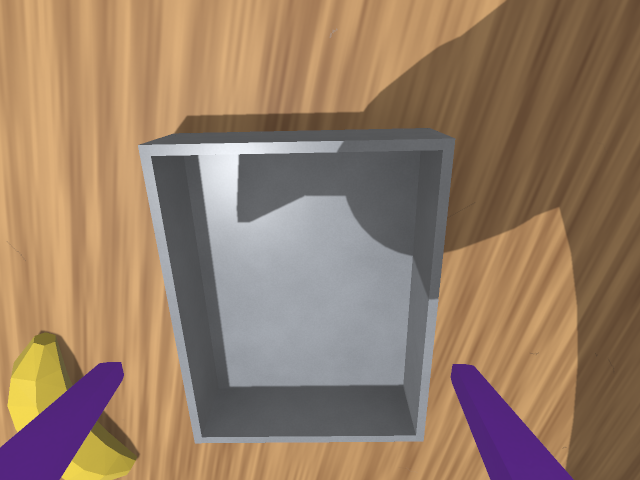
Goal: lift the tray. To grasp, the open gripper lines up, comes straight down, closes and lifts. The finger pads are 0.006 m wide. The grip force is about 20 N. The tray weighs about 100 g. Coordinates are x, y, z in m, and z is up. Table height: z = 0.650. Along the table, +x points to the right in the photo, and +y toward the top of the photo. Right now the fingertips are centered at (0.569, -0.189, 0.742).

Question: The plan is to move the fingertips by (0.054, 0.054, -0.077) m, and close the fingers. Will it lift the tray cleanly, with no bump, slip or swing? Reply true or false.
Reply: false

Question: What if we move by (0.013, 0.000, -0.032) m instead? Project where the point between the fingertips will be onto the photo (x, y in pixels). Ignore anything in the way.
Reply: (331, 307)

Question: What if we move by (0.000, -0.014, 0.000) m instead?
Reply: (288, 409)
